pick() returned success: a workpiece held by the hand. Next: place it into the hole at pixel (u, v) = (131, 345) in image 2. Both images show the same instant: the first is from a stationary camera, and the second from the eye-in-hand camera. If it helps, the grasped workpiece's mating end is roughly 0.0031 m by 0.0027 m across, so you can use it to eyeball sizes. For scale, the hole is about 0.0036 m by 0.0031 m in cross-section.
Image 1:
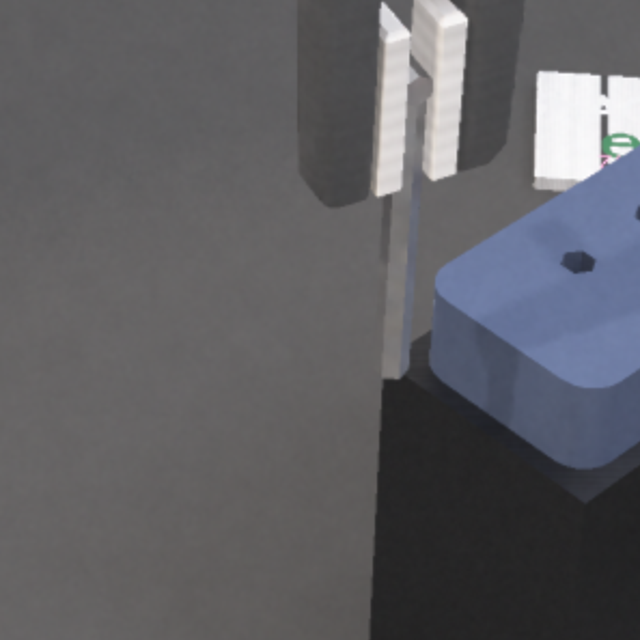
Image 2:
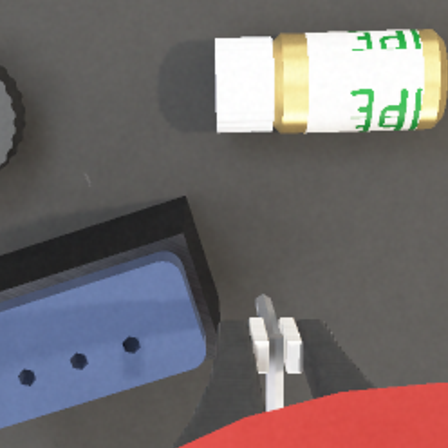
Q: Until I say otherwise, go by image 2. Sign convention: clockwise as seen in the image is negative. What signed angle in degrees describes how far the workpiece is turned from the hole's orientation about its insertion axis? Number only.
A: -17
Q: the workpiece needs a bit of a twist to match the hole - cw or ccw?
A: ccw
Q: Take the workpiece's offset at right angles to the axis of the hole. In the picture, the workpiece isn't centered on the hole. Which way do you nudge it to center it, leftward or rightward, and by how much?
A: Leftward, 24.5 mm
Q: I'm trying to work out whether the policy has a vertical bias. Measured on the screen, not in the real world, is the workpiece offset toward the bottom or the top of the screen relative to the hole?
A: Top
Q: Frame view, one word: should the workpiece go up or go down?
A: down
